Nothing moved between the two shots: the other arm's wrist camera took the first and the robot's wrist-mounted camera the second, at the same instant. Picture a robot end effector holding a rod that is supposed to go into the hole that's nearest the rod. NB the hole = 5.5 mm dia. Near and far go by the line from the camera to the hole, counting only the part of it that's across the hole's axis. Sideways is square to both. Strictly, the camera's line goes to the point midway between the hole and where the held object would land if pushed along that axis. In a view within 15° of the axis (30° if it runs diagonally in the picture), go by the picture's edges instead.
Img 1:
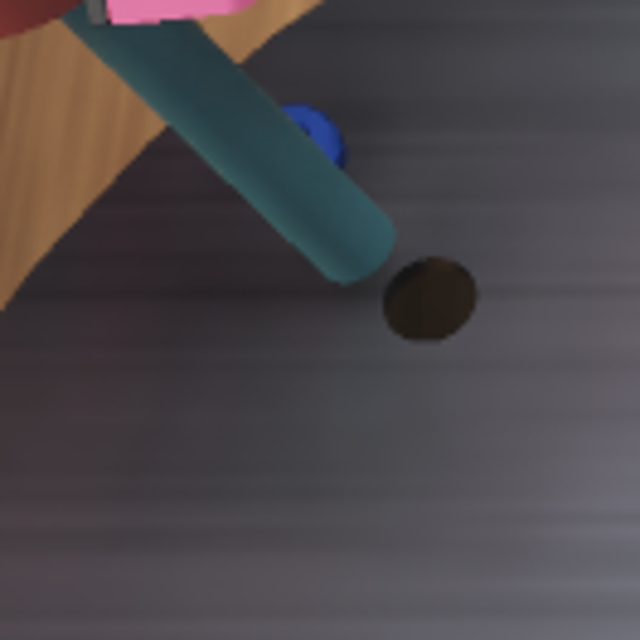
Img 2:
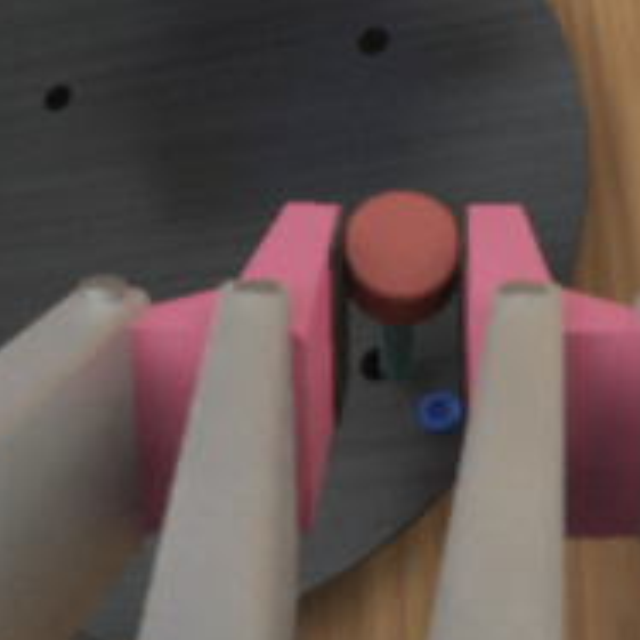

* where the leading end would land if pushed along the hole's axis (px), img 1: [369, 269]
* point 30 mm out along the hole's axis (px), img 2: [311, 271]

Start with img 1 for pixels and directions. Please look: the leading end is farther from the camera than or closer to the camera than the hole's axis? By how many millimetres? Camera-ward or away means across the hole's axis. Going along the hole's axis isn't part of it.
3.5 mm farther

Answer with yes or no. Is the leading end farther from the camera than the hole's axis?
yes
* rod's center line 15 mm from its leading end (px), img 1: [220, 111]
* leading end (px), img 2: [397, 365]
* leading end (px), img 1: [358, 248]
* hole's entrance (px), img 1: [429, 299]
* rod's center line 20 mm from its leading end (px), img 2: [399, 312]

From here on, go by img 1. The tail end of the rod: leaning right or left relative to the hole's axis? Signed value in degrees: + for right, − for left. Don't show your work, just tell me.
-12.0

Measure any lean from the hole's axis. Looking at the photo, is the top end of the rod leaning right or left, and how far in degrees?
Left, 12.0°
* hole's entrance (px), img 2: [377, 364]
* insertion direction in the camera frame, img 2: [0.24, 0.57, 0.78]
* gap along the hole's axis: 2.8 mm
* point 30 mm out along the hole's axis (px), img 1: [301, 38]
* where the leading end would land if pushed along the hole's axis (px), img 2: [402, 373]

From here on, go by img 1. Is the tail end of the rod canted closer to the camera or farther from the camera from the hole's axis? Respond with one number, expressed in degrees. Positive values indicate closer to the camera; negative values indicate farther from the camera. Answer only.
-11.8

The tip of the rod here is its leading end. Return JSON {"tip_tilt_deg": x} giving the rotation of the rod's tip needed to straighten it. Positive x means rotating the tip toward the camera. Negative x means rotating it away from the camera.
{"tip_tilt_deg": -11.8}
